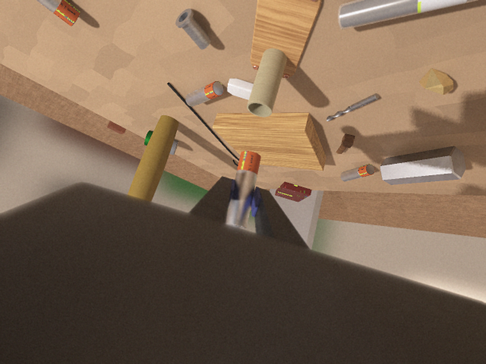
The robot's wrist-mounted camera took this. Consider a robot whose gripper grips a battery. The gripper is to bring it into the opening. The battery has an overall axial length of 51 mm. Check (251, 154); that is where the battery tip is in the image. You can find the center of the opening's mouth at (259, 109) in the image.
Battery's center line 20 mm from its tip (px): (245, 182)

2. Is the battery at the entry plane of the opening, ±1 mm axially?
No
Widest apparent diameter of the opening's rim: 23 px
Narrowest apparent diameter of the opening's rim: 12 px

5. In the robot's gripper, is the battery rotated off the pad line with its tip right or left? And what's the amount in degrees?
4 degrees left
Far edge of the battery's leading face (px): (249, 157)
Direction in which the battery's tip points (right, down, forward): [0.20, -0.95, 0.24]
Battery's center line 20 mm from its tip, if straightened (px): (243, 181)

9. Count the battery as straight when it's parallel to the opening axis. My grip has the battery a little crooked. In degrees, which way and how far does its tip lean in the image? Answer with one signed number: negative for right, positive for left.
4°

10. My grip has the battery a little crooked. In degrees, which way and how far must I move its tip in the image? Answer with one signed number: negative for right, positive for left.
-4°
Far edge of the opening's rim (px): (257, 115)
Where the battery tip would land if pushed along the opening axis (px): (264, 110)

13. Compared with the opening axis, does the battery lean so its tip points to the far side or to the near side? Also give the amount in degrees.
1 degree to the near side
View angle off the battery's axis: 70 degrees
